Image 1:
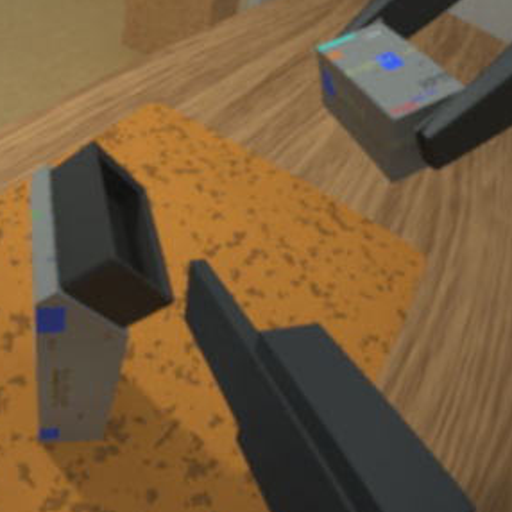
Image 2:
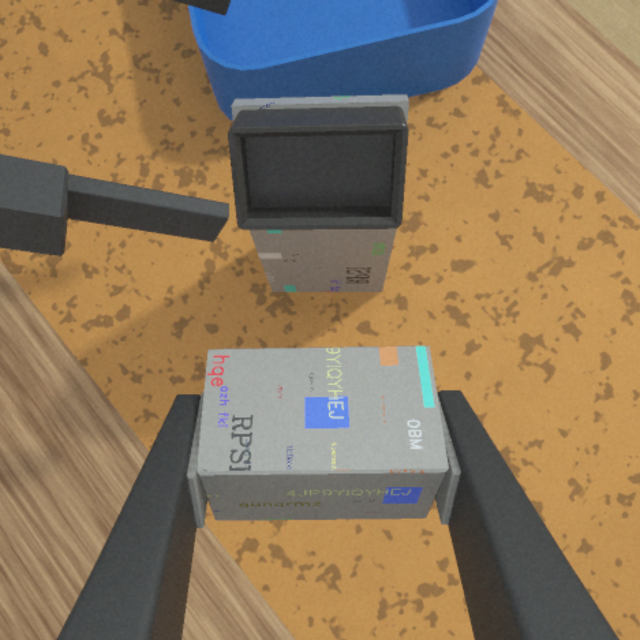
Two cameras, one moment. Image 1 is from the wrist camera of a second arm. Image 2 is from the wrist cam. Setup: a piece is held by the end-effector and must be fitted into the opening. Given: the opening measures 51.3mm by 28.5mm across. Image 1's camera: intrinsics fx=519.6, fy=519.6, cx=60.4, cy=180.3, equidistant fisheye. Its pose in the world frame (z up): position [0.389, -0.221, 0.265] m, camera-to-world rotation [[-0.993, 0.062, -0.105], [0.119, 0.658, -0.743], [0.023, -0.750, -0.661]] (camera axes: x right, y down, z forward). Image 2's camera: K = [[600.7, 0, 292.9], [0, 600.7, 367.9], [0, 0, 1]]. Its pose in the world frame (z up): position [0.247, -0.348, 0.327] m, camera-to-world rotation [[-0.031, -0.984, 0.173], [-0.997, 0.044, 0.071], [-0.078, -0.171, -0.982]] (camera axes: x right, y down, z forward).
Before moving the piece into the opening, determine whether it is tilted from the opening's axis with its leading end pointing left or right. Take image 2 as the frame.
Left

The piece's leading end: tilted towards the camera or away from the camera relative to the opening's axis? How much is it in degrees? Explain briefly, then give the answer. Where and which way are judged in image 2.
Leading end at (317, 378)
30 mm back along its center line: (321, 493)
If it were straight, that would be at (312, 468)
The difference has a component of 29.5 px away from the camera
At about 3.15 px/mm, that's 29.5 / 3.15 = 9.4 mm
Its rear end leans asin(9.4 / 30) = 18° that way, so its leading end points towards the camera
=> 18 deg towards

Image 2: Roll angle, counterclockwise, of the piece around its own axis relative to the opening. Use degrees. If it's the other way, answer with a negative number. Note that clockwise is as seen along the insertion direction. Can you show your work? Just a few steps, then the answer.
Across its leading end, its midline runs from (218, 380) to (417, 377)
Matched to the opening, that would run from (218, 381) to (418, 375)
So it's rolled about 2° clockwise
=> -2

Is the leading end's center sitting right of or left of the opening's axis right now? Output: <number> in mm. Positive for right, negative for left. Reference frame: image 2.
4.4

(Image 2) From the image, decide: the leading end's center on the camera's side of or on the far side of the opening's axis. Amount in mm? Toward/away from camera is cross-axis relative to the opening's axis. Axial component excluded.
18.1 mm to the far side

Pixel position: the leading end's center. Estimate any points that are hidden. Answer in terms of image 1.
(353, 111)

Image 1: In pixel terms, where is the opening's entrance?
(132, 217)

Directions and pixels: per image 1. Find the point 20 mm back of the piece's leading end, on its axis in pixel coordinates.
(397, 92)

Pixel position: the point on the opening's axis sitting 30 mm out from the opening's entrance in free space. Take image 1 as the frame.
(203, 172)

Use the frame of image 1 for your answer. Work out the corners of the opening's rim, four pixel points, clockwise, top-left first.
(99, 149), (142, 189), (168, 291), (119, 254)

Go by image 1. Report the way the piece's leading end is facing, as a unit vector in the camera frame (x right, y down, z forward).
[-0.92, 0.36, 0.17]

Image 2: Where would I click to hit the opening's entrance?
(317, 180)

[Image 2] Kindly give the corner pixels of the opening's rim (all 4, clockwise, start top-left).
(239, 139), (396, 136), (391, 219), (247, 220)

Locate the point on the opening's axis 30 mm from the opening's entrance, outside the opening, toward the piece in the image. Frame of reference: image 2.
(314, 216)

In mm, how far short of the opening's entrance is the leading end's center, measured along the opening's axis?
85.2 mm

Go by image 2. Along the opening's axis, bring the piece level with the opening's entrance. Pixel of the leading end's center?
(326, 230)

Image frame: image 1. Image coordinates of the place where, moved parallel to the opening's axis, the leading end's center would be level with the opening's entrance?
(159, 235)
